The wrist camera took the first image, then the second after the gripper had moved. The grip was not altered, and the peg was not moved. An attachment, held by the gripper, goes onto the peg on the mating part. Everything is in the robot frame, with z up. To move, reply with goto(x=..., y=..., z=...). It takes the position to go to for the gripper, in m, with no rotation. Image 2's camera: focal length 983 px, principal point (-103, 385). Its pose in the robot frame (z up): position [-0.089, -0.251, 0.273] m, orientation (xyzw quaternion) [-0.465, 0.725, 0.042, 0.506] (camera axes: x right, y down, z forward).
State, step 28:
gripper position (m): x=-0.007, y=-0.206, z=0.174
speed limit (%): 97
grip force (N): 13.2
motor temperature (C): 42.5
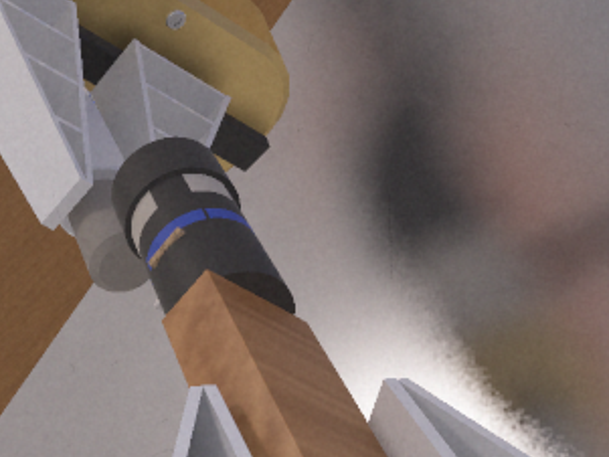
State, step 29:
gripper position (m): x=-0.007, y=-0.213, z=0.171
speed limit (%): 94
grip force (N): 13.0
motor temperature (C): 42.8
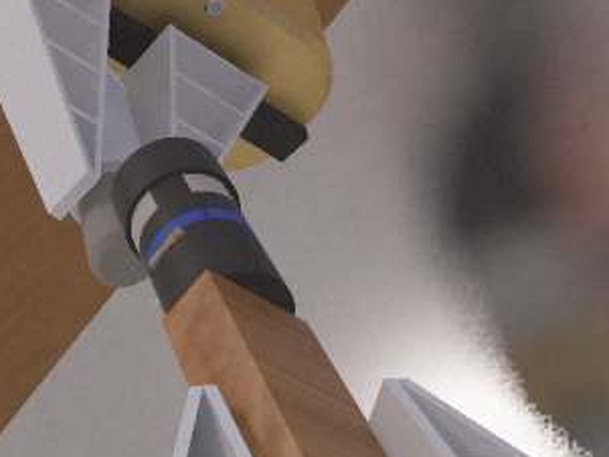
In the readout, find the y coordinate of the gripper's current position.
-0.213
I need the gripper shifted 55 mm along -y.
goto(x=-0.007, y=-0.268, z=0.171)
